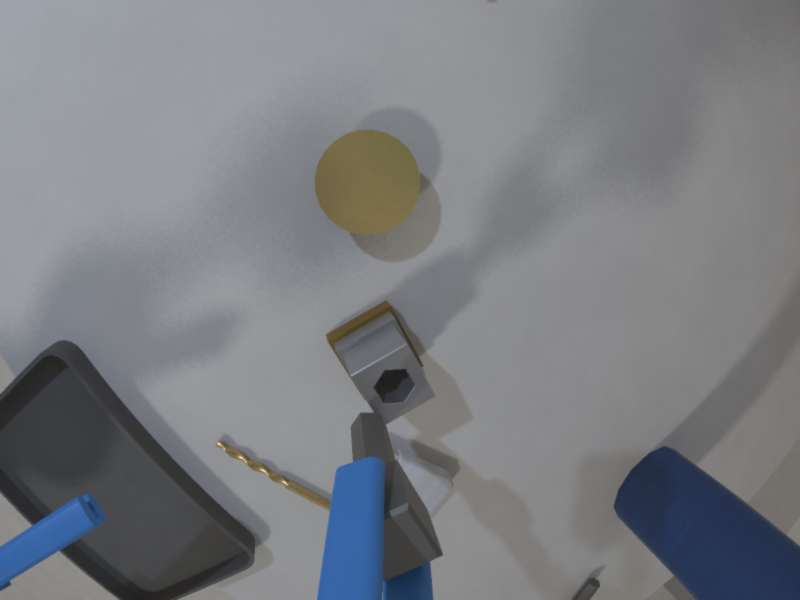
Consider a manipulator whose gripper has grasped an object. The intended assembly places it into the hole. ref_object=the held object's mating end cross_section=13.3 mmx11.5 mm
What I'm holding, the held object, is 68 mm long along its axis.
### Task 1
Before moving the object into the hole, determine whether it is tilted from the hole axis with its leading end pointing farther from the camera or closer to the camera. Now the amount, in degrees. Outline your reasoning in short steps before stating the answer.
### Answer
Leading end at [368, 427]
50 mm back along its center line: [381, 504]
If it were straight, that would be at [401, 518]
The difference has a component of 19.3 px closer to the camera
At about 2.68 px/mm, that's 19.3 / 2.68 = 7.2 mm
Its rear end leans asin(7.2 / 50) = 8° that way, so its leading end points farther from the camera
=> farther, 8 deg
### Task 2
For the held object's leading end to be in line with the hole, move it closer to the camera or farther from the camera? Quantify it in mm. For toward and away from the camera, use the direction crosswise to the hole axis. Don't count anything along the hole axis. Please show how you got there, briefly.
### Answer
Leading end at [368, 427], hole at [394, 386]
Gap along the axis ≈ 2.2 mm
Pushed straight in, it lands at [367, 424]
Its miss has a component of 23.8 px farther from the camera
Scale that way ≈ 2.36 px/mm
Offset = 23.8 / 2.36 = 10.1 mm
=> closer, 10.1 mm
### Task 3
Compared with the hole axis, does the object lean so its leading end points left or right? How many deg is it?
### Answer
right, 3 deg
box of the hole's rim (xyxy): [374, 369, 414, 403]
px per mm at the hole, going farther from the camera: 2.4
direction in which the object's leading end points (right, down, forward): [-0.12, -0.13, 0.98]
